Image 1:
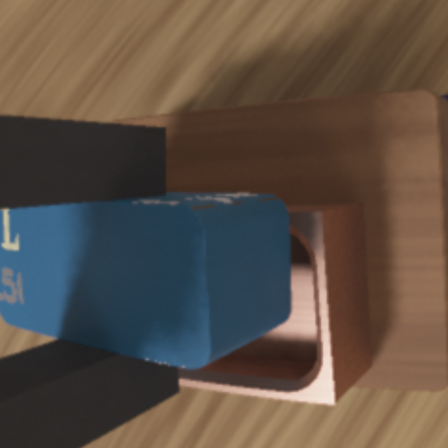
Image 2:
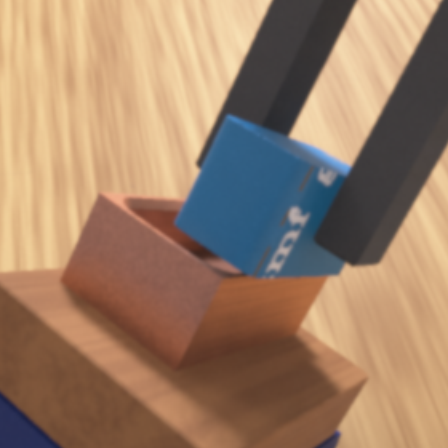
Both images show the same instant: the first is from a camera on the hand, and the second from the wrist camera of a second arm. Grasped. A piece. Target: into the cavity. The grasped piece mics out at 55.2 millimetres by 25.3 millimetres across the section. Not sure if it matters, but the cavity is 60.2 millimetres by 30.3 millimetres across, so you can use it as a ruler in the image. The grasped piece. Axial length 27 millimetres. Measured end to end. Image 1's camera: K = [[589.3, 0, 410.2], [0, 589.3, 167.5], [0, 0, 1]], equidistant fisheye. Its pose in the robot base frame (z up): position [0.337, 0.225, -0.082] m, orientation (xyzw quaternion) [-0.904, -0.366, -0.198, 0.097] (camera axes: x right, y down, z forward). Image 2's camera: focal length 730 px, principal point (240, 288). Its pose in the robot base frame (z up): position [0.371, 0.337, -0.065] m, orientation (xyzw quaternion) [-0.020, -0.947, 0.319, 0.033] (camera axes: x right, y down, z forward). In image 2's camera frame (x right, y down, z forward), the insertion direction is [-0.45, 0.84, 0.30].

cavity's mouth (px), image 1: (180, 302)
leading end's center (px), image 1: (173, 253)
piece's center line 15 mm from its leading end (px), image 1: (125, 264)
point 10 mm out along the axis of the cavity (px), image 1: (151, 312)
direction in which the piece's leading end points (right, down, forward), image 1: [0.27, -0.01, 0.96]
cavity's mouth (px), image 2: (231, 233)
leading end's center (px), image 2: (264, 251)
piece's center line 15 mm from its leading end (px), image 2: (292, 199)
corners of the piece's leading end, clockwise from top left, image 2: (166, 220), (273, 230), (343, 276), (251, 279)
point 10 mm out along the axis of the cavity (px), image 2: (248, 199)
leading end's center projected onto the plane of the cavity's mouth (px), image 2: (262, 254)
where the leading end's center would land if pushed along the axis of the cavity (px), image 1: (176, 253)
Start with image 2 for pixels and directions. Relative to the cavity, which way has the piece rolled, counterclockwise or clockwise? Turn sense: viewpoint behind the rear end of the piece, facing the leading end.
clockwise
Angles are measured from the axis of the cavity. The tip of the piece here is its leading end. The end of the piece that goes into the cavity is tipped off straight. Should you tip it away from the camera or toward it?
away
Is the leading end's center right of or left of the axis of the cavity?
right
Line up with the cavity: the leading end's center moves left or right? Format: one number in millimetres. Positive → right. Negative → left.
-9.6
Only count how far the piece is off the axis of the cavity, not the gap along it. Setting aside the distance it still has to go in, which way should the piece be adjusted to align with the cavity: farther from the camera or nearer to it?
Farther
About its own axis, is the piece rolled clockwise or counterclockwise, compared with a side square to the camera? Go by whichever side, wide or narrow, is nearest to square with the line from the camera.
clockwise
